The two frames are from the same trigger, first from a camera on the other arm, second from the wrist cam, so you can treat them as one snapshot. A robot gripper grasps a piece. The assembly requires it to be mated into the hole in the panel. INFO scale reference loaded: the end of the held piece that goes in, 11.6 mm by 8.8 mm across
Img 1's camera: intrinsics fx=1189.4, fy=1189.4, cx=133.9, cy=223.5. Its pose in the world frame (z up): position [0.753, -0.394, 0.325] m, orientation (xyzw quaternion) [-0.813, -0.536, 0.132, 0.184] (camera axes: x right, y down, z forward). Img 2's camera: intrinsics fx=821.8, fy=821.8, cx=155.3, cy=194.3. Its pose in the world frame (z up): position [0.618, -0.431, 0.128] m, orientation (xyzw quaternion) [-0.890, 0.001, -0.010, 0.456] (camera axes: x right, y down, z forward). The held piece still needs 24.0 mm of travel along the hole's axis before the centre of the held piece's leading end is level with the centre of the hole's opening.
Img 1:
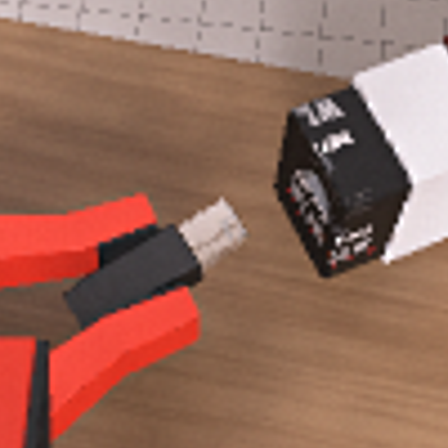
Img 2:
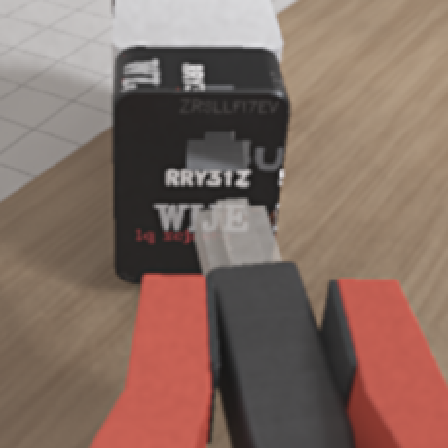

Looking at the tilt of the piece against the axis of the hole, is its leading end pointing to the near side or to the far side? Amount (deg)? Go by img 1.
Near side, 6°
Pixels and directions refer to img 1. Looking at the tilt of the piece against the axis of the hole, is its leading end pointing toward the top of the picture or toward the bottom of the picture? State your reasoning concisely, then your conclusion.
Leading end at (236, 220)
30 mm back along its center line: (141, 280)
If it were straight, that would be at (132, 261)
The difference has a component of 21.1 px toward the bottom of the picture
At about 3.81 px/mm, that's 21.1 / 3.81 = 5.5 mm
Its back end leans asin(5.5 / 30) = 11° that way, so its leading end points toward the top of the picture
So: Up
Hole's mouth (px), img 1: (317, 192)
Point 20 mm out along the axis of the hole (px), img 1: (250, 218)
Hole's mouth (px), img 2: (217, 156)
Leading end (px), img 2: (228, 221)
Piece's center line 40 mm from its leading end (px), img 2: (287, 430)
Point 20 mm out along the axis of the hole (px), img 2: (225, 217)
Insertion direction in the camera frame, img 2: [-0.01, -0.58, 0.81]
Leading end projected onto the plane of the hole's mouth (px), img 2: (218, 146)
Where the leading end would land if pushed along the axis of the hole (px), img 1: (318, 188)
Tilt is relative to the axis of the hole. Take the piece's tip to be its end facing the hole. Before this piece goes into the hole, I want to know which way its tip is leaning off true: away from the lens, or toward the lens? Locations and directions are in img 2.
Toward the lens
